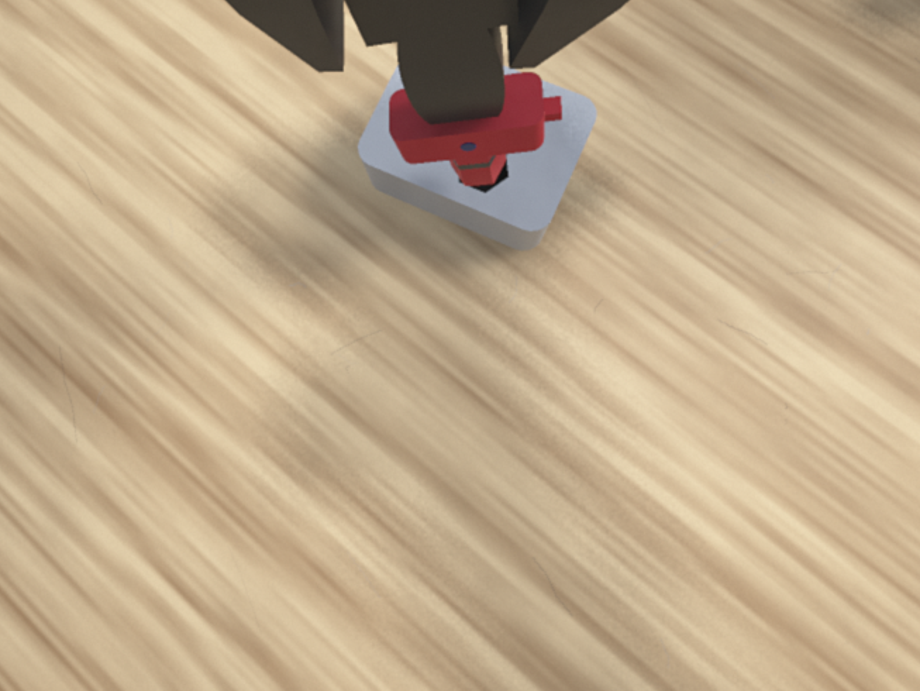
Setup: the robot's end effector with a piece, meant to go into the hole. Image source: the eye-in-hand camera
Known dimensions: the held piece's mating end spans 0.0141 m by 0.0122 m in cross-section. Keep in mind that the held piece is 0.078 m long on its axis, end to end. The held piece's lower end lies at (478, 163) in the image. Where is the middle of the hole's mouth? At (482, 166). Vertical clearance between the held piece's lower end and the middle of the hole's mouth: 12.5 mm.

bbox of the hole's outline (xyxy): [456, 140, 508, 192]
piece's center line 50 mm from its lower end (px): (445, 36)
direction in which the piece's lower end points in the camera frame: [0.21, 0.21, 0.95]
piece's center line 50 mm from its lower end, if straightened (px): (486, 44)
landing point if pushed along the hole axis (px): (477, 181)
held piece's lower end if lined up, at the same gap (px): (483, 146)

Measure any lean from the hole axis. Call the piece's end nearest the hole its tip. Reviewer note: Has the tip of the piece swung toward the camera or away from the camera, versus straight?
The tip has swung 2° toward the camera.

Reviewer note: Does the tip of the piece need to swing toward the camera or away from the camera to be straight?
The tip needs to swing 2° away from the camera.

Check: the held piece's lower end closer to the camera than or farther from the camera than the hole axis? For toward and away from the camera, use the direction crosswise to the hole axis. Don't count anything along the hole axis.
closer

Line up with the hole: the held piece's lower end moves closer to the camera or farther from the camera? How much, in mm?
farther, 4.7 mm

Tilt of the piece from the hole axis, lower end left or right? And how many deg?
right, 8 degrees

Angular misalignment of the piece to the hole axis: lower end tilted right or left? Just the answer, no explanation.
right
